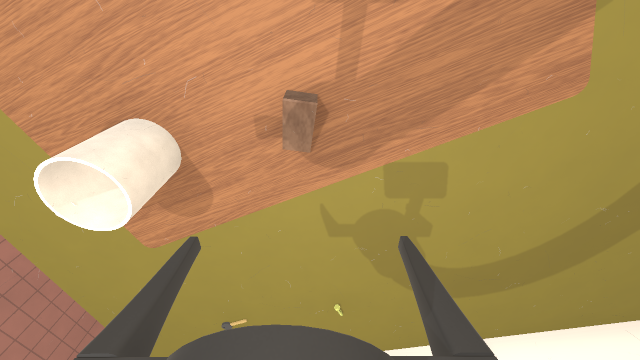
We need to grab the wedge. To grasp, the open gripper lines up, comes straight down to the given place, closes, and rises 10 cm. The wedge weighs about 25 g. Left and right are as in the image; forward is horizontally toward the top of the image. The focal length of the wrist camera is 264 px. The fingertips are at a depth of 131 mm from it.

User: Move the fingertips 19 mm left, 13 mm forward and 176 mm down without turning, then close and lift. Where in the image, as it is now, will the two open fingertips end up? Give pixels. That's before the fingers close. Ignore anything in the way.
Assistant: [243, 112] and [338, 112]

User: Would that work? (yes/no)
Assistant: yes
